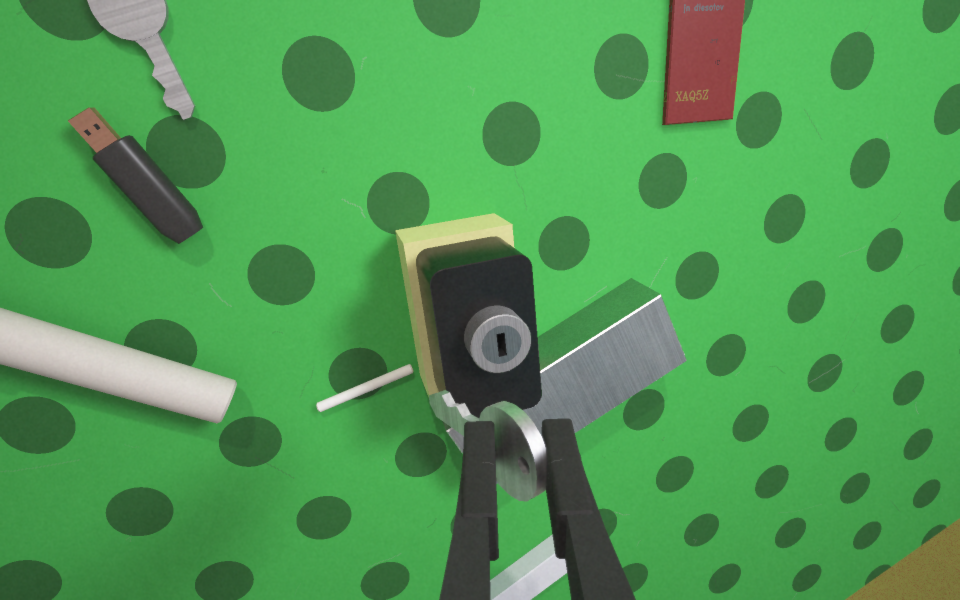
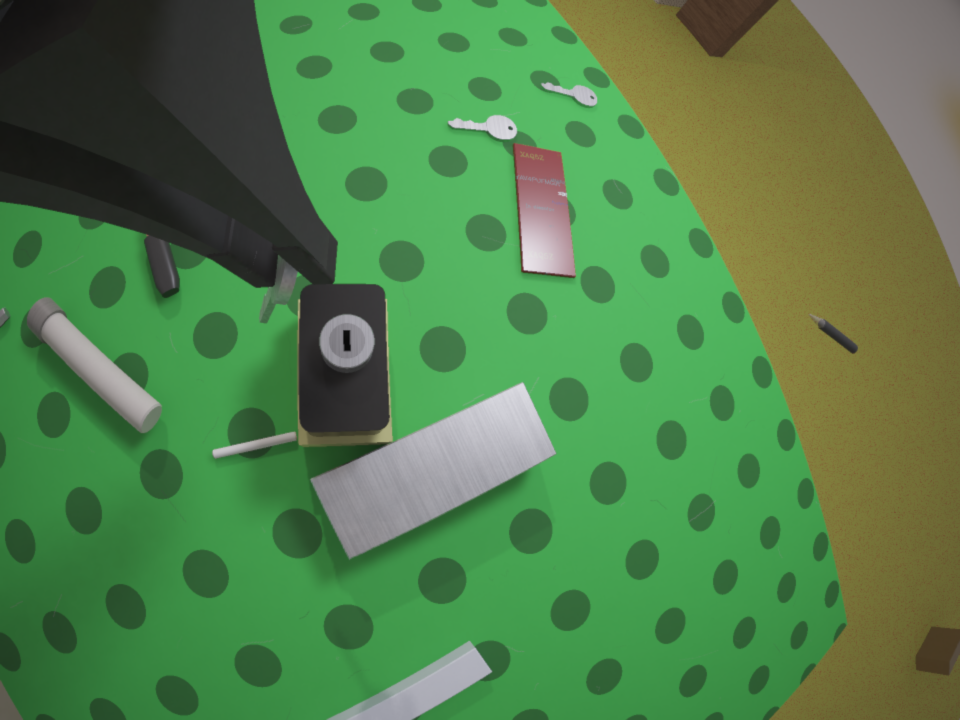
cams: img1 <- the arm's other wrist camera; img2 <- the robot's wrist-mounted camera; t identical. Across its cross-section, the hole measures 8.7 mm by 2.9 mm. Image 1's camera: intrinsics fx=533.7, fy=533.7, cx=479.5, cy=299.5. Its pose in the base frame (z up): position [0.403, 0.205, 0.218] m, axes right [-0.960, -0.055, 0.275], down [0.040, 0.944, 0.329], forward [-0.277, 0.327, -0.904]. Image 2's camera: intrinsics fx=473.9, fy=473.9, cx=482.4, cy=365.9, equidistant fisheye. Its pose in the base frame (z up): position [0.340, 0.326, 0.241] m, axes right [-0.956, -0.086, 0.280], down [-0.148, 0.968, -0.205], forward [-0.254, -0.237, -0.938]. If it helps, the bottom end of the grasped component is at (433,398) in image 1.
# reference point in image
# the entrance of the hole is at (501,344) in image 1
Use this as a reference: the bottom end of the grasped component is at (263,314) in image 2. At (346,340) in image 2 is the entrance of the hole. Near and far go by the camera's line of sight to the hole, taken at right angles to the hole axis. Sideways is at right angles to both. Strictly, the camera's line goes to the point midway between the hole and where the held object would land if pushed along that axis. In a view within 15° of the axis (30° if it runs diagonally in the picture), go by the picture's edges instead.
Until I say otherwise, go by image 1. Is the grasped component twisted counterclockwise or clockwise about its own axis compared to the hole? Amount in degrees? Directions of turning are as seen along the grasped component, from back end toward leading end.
3° clockwise

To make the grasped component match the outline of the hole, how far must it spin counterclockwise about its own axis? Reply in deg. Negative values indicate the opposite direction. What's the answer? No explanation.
3

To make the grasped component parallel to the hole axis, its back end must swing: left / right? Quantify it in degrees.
19° left

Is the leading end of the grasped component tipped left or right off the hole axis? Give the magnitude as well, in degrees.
19° left
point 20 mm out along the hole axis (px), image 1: (522,371)
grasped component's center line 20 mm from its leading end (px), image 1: (471,423)
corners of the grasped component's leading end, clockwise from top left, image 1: (428,395), (436,392), (437,400), (429,403)
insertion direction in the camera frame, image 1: [-0.27, -0.33, 0.90]
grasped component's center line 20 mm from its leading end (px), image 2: (274,289)
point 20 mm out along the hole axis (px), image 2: (347,325)
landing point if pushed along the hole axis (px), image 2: (273,336)
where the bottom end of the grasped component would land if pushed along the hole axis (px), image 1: (417,357)
